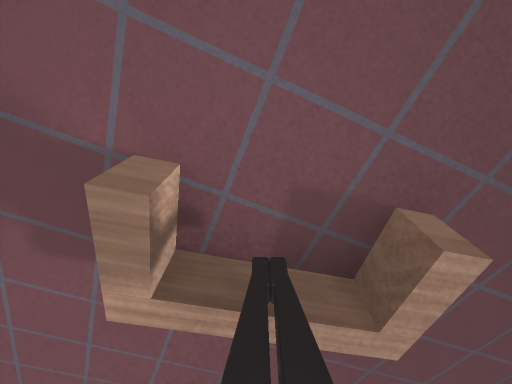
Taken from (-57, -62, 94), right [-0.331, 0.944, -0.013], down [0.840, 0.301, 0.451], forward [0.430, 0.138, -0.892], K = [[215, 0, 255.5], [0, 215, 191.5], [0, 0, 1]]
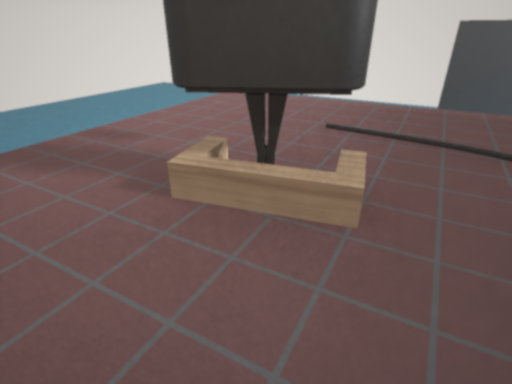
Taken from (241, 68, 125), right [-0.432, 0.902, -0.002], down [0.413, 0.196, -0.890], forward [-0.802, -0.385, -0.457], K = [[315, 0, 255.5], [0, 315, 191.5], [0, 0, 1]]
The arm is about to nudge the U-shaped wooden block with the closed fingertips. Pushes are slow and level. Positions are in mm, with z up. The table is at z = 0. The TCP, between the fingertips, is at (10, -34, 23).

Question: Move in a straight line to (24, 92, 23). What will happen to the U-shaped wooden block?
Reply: It slides, and turns clockwise by about 10° (seen from above).

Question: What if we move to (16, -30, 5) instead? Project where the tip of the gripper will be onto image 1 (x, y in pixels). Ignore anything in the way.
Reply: (269, 249)

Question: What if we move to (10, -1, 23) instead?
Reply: (333, 283)

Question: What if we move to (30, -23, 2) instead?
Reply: (271, 266)

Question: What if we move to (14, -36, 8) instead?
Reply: (260, 247)
